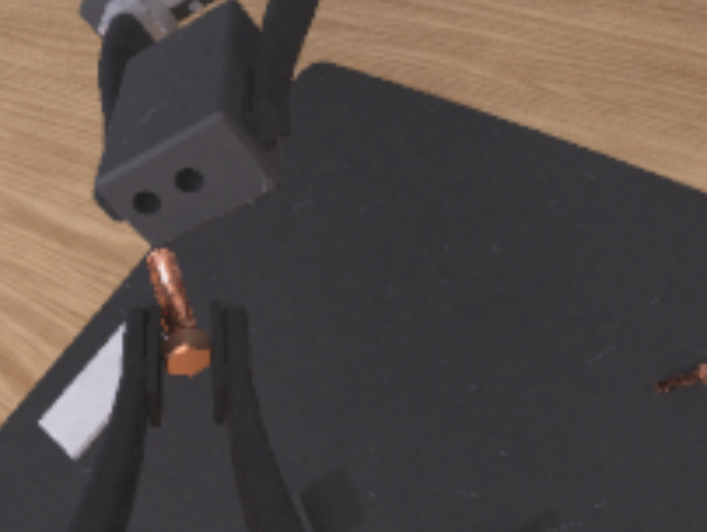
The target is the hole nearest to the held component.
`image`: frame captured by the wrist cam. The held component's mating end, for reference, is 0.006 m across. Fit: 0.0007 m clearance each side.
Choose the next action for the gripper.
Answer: Tilt the held component's back end 18° left and 3° toward the camera, pivoting on its tip. Move the held component 3.8 mm right and 1.2 mm away from the camera. Then guide it straight in.
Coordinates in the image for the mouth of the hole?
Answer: x=189, y=180
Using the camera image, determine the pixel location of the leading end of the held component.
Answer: x=160, y=257
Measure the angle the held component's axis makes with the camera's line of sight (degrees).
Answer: 49°
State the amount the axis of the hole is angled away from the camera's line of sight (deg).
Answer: 38°
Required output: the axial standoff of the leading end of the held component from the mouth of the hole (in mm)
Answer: 28.8 mm
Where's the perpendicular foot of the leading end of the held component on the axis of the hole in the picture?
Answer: x=178, y=264
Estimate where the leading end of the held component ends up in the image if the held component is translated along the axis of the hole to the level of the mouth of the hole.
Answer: x=174, y=174
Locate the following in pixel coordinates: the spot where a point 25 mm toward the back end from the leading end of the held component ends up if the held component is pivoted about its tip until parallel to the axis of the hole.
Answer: x=146, y=346
